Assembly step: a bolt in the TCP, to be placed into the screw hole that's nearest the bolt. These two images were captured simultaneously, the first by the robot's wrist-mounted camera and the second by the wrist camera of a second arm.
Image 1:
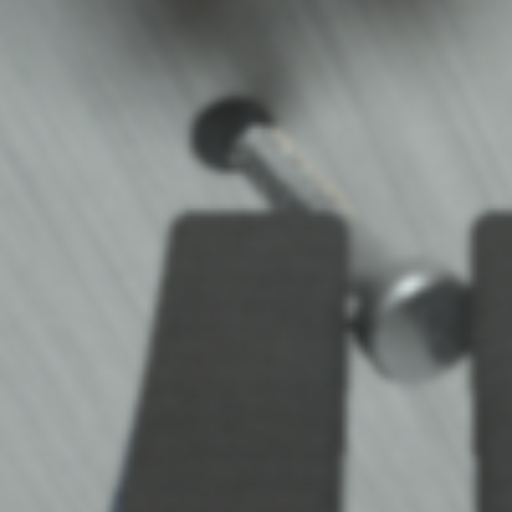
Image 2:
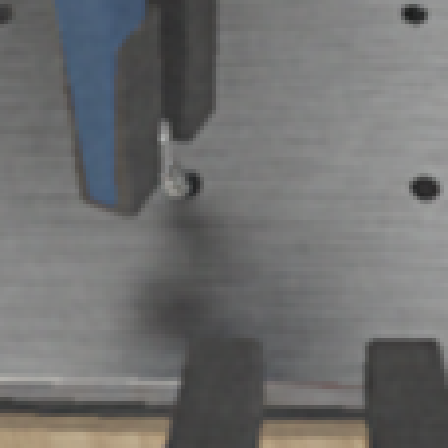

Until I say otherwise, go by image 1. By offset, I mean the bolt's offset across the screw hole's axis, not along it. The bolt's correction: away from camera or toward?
Toward the camera.

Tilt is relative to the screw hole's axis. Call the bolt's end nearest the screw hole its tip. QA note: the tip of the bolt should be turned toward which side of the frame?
Right

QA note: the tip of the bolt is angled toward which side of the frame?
Left
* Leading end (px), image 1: (258, 152)
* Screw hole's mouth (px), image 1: (232, 135)
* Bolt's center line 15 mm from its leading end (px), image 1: (379, 282)
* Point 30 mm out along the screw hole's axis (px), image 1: (318, 462)
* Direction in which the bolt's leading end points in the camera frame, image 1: [-0.43, -0.40, 0.81]
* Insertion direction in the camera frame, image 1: [-0.18, -0.45, 0.87]
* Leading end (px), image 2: (177, 187)
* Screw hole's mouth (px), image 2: (187, 184)
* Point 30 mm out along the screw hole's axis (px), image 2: (165, 38)
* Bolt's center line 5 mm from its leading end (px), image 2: (169, 174)
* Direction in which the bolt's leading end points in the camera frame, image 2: [0.07, 0.22, 0.97]
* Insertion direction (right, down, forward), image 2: [-0.02, 0.45, 0.90]
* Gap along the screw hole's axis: 0 mm
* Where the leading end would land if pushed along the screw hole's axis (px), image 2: (177, 189)
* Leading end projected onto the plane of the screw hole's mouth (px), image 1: (257, 148)

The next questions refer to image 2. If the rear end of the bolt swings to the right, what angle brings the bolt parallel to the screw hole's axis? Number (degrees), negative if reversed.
8

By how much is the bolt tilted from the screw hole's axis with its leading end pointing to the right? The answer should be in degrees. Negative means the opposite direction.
8

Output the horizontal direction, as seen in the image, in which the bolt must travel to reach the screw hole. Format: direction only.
right

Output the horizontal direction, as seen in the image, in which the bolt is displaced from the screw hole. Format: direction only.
left
